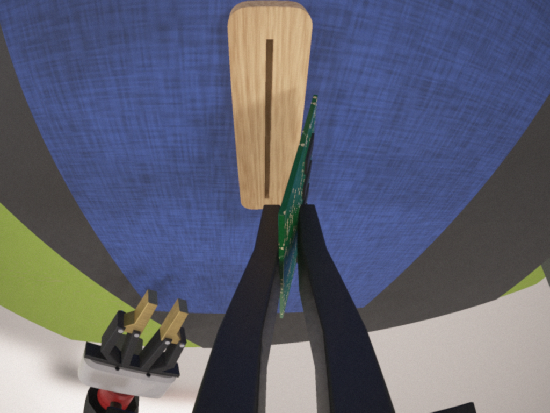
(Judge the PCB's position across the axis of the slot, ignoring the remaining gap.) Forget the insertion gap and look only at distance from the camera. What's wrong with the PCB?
Too far from the camera.
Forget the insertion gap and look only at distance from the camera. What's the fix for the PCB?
Move it toward the camera.
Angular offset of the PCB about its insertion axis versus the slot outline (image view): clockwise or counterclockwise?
counterclockwise
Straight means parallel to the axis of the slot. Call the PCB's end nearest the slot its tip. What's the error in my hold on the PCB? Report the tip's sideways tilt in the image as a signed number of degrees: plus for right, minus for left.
18°
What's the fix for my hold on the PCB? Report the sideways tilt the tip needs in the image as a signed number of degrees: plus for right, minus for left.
-18°
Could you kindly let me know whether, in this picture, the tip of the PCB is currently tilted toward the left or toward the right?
The tip is tilted toward the right.
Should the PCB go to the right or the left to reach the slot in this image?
The left
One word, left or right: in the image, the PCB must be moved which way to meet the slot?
left
